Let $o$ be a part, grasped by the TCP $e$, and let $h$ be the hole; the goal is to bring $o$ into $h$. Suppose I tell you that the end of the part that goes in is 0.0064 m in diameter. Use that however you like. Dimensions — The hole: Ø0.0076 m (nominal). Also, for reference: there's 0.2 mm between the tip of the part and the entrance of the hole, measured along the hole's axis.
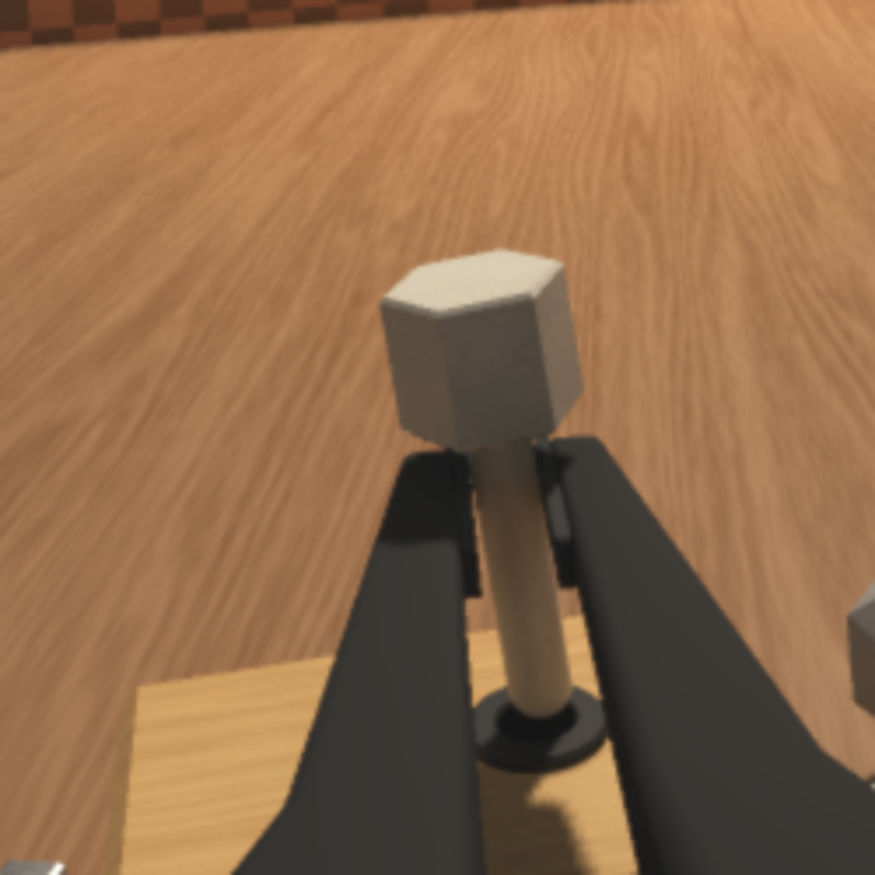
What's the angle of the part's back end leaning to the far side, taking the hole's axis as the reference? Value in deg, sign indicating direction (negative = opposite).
-1
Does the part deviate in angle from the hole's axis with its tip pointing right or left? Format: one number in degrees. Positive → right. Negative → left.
4
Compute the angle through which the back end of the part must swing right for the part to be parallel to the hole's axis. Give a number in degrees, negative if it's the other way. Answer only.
4
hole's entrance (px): [536, 717]
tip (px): [544, 712]
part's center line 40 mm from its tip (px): [476, 310]
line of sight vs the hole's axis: 60°
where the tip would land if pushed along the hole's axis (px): [544, 714]
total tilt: 4°
